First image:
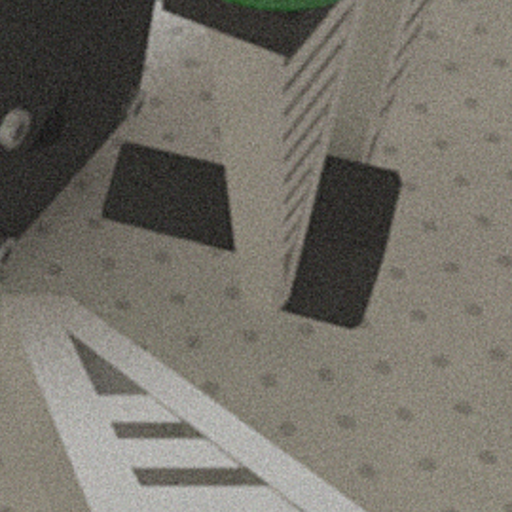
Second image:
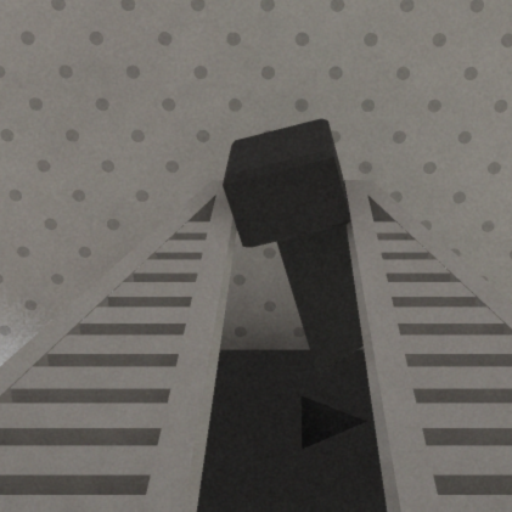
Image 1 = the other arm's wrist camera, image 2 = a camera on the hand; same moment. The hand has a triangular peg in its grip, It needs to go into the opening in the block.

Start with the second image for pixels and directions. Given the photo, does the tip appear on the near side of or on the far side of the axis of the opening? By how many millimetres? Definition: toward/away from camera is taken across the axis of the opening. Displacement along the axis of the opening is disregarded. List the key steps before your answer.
The second image: tip at (336, 348), opening at (323, 421)
The first image: tip at (111, 184), opening at (52, 124)
Let g be the gap along the axis, d the offset away from the second image's camera, and s the offset to the right in the second image
s ≈ 2.1 mm
In the second image it looks 12.2 mm out along the axis: 0.76 g + 0.65 d - 0.01 s = 12.2
In the first image it looks 4.6 mm across the axis (down is positive): 0.72 d + 0.69 s = 4.6
Solving: g = 12.3 mm, d = 4.4 mm
=> Far side, 4.4 mm
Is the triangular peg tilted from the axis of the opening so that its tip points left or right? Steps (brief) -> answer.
Tip at (336, 348)
30 mm back along its center line: (294, 202)
If it were straight, that would be at (340, 196)
The difference has a component of 46.6 px left
At about 6.03 px/mm, that's 46.6 / 6.03 = 7.7 mm
Its back end leans asin(7.7 / 30) = 15° that way, so its tip points right
=> Right
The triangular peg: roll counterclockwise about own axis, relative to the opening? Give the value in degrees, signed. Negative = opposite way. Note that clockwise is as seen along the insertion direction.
0
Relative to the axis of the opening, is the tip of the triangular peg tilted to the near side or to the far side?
Far side
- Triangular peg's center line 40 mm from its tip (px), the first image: (378, 251)
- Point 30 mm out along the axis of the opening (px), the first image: (226, 206)
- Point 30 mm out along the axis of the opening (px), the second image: (326, 274)
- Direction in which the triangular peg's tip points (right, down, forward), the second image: [0.26, 0.90, 0.34]
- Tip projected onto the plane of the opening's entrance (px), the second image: (335, 405)
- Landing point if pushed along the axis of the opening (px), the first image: (42, 151)
